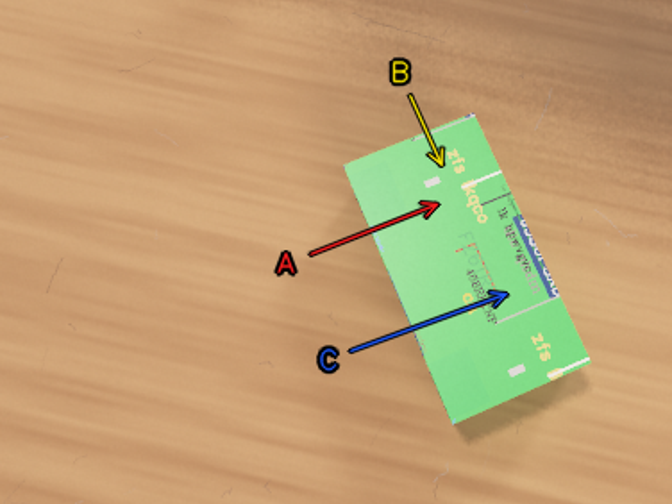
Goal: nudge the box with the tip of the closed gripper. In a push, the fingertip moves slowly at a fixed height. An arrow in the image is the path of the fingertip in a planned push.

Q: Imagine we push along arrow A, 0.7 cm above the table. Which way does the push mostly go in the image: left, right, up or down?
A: right

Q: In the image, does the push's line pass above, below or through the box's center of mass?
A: Above it

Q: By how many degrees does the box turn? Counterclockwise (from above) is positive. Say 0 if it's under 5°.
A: -37
